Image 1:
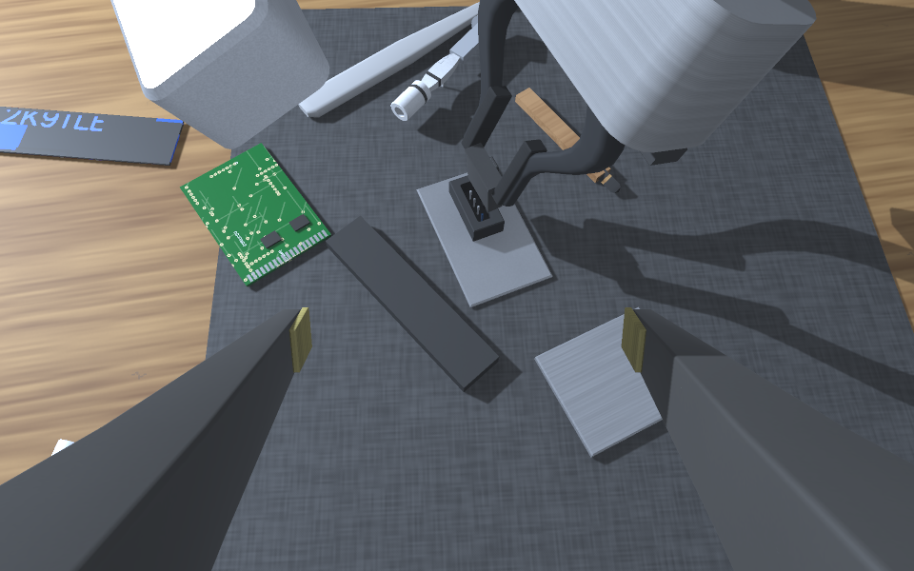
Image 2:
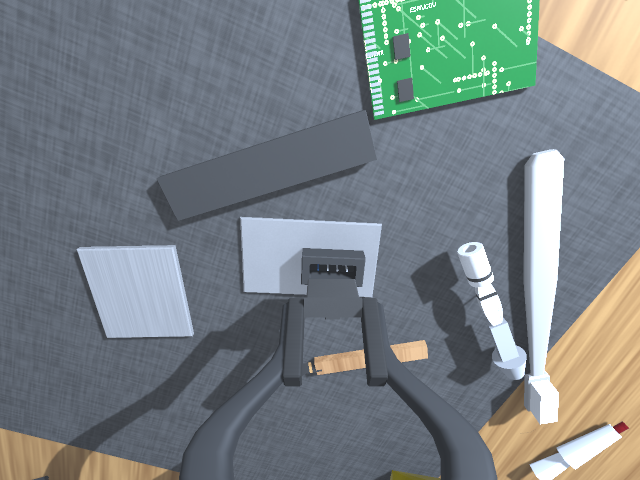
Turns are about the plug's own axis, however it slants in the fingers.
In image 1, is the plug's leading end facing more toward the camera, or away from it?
away
